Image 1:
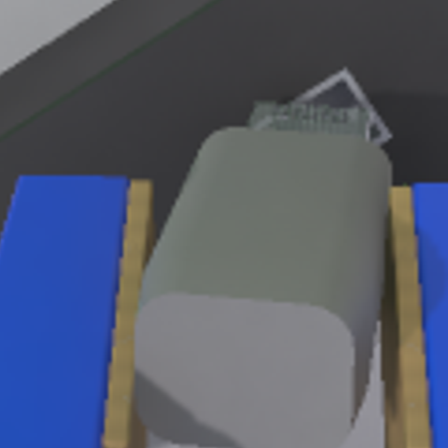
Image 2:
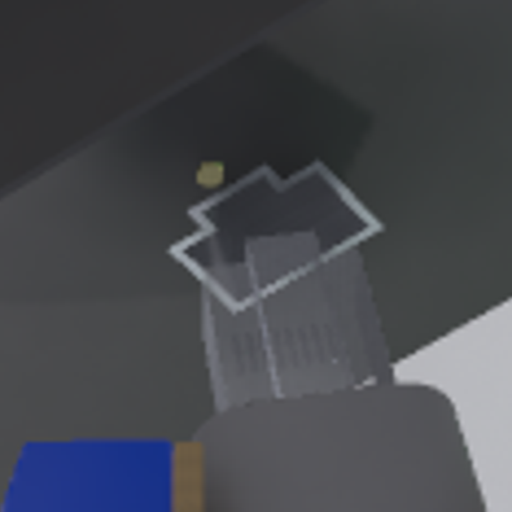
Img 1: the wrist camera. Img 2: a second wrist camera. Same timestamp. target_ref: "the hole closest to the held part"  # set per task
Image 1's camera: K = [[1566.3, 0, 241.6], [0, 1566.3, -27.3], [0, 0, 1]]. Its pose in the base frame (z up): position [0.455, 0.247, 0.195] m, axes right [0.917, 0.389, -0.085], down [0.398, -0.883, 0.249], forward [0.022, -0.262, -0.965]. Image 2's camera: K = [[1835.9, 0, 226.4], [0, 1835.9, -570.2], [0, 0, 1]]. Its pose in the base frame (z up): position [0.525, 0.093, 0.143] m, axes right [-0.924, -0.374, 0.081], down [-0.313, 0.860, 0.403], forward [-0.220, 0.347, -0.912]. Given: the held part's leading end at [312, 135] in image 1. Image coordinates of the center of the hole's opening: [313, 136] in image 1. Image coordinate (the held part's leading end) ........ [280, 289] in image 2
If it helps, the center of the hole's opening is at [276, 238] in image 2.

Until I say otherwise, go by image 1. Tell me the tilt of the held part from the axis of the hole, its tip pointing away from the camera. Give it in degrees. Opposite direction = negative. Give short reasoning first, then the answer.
Tip at [312, 135]
30 mm back along its center line: [271, 277]
If it were straight, that would be at [298, 261]
The difference has a component of 19.7 px farther from the camera
At about 11.04 px/mm, that's 19.7 / 11.04 = 1.8 mm
Its back end leans asin(1.8 / 30) = 3° that way, so its tip points closer to the camera
Answer: -3
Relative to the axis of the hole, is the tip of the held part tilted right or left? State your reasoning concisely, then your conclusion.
Tip at [312, 135]
30 mm back along its center line: [271, 277]
If it were straight, that would be at [298, 261]
The difference has a component of 24.5 px left
At about 12.03 px/mm, that's 24.5 / 12.03 = 2.0 mm
Its back end leans asin(2.0 / 30) = 4° that way, so its tip points right
Answer: Right
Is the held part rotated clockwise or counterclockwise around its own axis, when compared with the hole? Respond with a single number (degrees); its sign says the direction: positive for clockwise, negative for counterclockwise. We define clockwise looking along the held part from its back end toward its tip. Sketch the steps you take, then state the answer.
Across its tip, its midline runs from [256, 131] to [370, 139]
Matched to the hole, that would run from [266, 162] to [360, 108]
So it's rolled about 35° clockwise
Answer: 35
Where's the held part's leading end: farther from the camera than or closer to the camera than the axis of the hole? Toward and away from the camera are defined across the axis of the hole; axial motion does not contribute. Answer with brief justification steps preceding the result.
Image 1: tip at [312, 135], hole at [313, 136]
Image 2: tip at [280, 289], hole at [276, 238]
Let g be the gap along the axis, d the offset away from image 1's camera, and s the offset to the right in image 1
s ≈ -0.1 mm
In image 1 it looks -0.1 mm out along the axis: 0.35 g + 0.94 d = -0.1
In image 2 it looks 3.5 mm out along the axis: 0.74 g - 0.66 d - 0.13 s = 3.5
Solving: g = 3.5 mm, d = -1.4 mm
Answer: Closer
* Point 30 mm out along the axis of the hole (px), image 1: [298, 259]
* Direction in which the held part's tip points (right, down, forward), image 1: [0.16, -0.30, 0.94]
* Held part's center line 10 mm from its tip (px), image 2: [306, 403]
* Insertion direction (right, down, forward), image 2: [-0.08, -0.40, 0.91]
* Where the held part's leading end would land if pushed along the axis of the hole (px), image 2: [275, 251]
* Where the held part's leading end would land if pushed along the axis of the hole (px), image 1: [314, 123]
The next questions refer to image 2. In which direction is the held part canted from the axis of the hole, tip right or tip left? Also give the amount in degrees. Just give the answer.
4 degrees left
